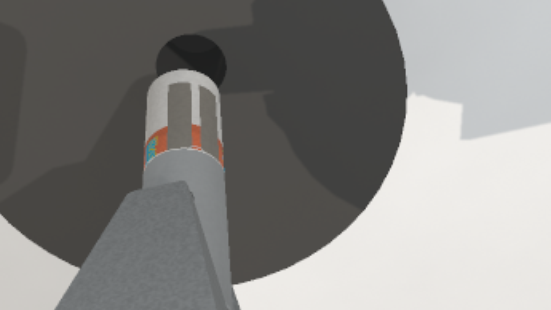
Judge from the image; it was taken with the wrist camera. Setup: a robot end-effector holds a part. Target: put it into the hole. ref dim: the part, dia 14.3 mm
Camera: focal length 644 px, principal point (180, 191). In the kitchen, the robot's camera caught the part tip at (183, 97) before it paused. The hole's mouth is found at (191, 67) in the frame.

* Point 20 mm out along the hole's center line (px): (185, 116)
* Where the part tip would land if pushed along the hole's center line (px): (186, 74)
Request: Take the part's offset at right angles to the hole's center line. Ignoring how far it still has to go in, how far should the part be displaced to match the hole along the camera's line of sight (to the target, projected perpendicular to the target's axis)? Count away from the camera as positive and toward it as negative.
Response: -2 mm
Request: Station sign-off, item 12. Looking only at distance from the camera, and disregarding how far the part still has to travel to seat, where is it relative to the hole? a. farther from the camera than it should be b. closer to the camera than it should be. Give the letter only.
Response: a
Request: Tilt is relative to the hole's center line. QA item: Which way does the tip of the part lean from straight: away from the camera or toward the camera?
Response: The tip leans 11.1° toward the camera.
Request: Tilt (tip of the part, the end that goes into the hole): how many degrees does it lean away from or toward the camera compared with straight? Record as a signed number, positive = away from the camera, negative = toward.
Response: -11.1°
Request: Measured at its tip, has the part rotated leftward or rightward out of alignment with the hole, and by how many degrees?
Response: Leftward, 4.4°
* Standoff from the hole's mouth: 10 mm
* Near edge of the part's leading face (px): (187, 68)
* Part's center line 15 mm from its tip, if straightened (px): (178, 137)
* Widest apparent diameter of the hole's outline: 71 px
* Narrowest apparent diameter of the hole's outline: 64 px
